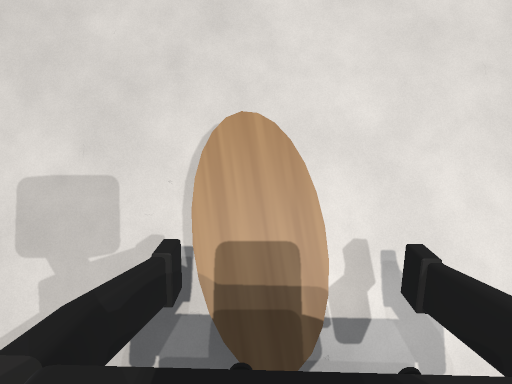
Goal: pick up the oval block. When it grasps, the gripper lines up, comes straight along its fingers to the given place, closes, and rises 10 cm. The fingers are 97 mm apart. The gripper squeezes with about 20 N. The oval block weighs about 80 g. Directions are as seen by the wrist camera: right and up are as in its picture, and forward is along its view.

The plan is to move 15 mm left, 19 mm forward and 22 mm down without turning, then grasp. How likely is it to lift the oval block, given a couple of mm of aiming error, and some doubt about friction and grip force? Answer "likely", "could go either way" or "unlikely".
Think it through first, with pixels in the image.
Open fingertips: (158, 300) and (355, 304)
Their height above the table: 9 mm
Way in: clear.
The fingers overlap it by 17 mm from their tips.
Width at the pads: 59 mm
Once gripped, the pads press on it about 10° from head-on.
Weight: about 80 g
Center of mass: (259, 236)
The pads can hold that.
Answer: likely

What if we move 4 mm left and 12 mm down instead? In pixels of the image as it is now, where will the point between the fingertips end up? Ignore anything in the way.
(282, 292)

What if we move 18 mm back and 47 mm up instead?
(296, 155)

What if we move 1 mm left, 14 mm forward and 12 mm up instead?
(287, 235)

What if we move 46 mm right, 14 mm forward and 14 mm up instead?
(385, 229)
